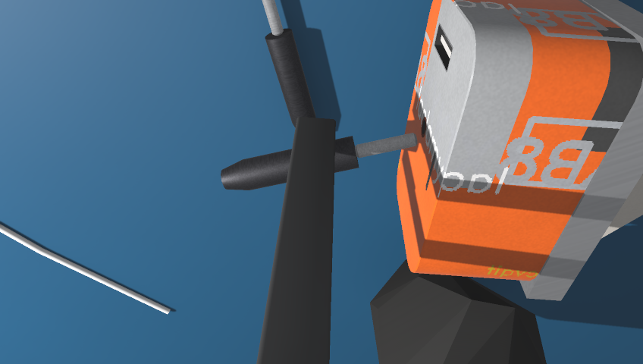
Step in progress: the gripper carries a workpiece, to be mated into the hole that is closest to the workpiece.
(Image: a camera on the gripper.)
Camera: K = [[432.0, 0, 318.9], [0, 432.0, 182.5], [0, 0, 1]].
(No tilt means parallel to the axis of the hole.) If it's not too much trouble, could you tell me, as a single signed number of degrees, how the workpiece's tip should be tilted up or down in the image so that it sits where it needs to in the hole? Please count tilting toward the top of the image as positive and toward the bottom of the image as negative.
-16.2°
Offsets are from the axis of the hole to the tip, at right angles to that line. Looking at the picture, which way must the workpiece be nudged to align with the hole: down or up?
Up
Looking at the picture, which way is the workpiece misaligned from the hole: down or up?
Down
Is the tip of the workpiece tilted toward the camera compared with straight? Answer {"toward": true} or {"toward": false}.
{"toward": true}
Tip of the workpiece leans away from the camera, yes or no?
No
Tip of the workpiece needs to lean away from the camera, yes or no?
Yes
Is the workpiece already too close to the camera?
Yes
